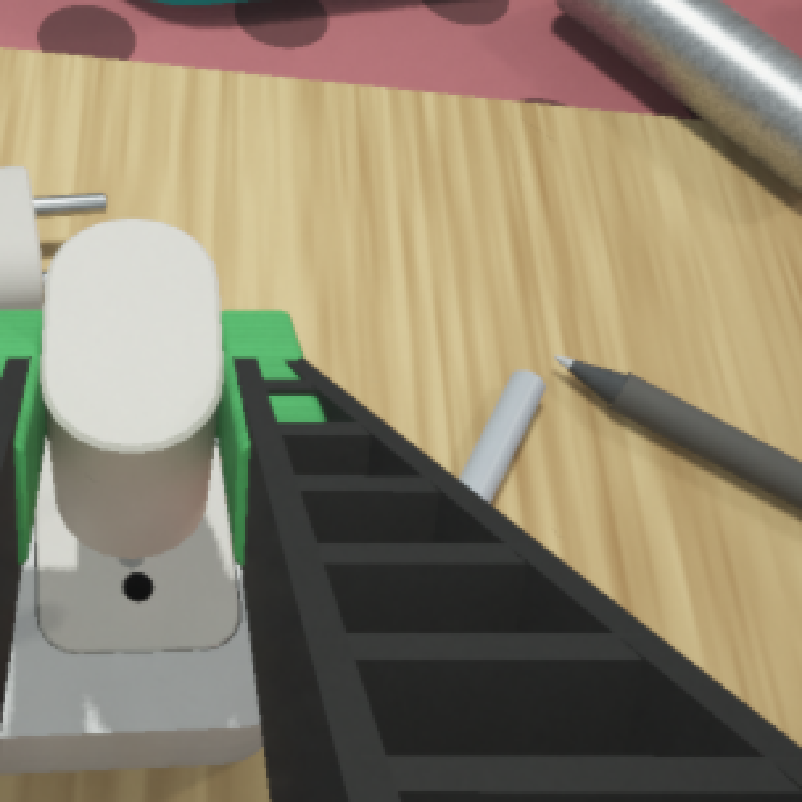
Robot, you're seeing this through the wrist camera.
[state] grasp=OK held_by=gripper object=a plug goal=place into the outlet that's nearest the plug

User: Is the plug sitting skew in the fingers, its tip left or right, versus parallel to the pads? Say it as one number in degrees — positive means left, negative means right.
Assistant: 0
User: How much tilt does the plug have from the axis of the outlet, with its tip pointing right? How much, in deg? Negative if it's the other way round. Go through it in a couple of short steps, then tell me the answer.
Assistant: Tip at (131,498)
30 mm back along its center line: (131,397)
If it were straight, that would be at (150,397)
The difference has a component of 18.2 px left
At about 7.52 px/mm, that's 18.2 / 7.52 = 2.4 mm
Its back end leans asin(2.4 / 30) = 5° that way, so its tip points right
So: 5
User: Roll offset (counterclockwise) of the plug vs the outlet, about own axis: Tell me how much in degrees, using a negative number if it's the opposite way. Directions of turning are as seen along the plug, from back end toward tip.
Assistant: -4
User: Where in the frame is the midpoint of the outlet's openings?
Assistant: (134,531)
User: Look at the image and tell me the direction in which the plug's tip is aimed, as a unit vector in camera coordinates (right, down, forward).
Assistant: [0.00, 0.56, 0.83]
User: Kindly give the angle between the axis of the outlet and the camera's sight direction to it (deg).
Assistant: 25 degrees
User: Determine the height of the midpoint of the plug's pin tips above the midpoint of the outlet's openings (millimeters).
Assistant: 11.0 mm
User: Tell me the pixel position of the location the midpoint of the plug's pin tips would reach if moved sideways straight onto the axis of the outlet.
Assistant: (140,501)
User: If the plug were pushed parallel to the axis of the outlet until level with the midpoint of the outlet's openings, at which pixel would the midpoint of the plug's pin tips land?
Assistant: (125,528)
